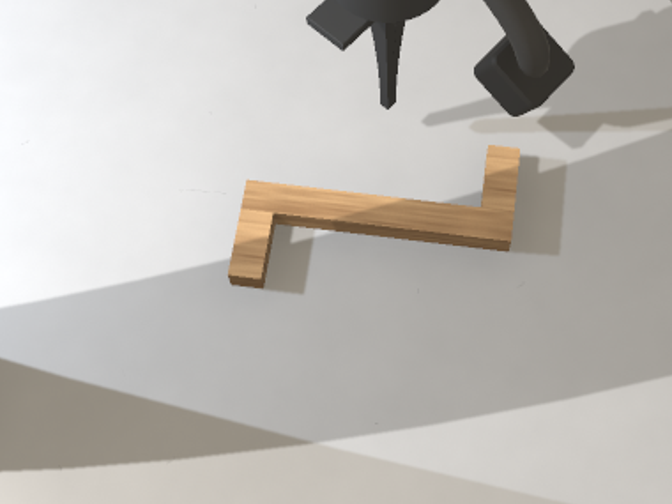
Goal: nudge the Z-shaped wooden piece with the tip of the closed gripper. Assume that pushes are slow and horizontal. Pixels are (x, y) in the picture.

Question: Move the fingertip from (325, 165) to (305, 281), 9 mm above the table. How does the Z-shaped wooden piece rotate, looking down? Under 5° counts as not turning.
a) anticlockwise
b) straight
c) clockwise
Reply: a
